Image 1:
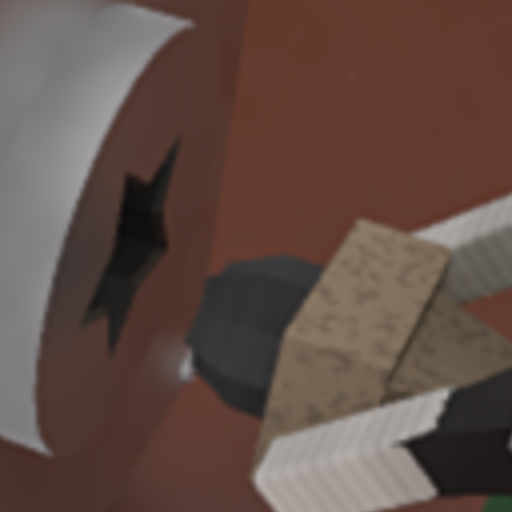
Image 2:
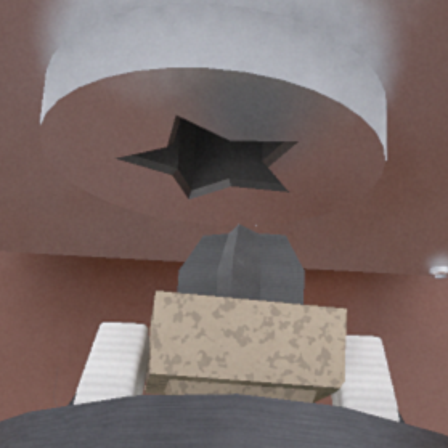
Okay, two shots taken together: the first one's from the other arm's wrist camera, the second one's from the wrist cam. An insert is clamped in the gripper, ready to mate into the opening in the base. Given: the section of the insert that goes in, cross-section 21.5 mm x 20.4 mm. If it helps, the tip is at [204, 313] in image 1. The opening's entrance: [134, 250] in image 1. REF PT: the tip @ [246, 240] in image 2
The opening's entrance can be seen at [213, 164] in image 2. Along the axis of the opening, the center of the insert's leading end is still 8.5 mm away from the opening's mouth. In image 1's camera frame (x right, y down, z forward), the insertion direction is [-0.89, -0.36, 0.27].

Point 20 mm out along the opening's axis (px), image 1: [285, 301]
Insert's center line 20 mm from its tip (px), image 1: [349, 362]
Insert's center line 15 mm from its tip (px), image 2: [241, 323]
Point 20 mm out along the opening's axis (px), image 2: [205, 282]
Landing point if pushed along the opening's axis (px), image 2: [248, 195]
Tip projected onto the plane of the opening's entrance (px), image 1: [145, 292]
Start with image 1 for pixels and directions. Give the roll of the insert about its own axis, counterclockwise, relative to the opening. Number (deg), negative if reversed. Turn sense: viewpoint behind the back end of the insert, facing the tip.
-8
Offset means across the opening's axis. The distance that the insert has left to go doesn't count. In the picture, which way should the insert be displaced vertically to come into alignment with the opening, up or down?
Up
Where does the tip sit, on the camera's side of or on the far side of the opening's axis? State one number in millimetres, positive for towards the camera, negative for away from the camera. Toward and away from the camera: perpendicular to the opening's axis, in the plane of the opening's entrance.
-12
